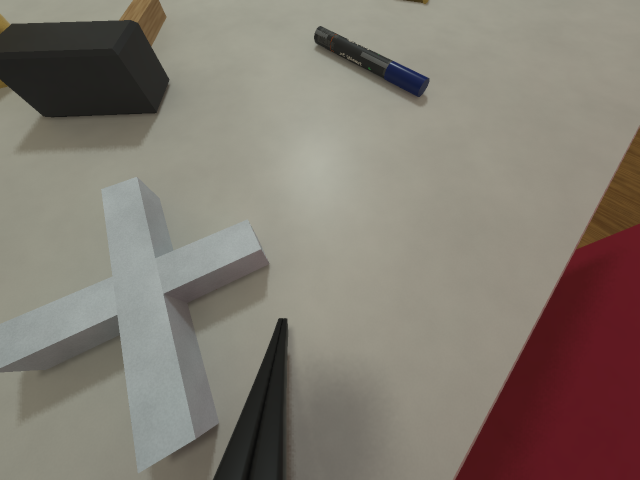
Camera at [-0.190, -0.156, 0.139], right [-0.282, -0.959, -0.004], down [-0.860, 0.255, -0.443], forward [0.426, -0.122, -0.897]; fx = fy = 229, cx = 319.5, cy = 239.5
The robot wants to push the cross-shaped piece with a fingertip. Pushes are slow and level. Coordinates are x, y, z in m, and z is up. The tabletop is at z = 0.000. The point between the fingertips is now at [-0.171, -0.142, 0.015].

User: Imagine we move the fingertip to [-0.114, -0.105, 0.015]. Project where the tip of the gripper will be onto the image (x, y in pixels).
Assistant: [203, 244]

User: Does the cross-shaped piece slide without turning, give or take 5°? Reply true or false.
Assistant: false

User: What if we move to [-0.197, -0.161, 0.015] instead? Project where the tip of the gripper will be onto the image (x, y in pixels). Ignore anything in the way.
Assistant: [335, 365]
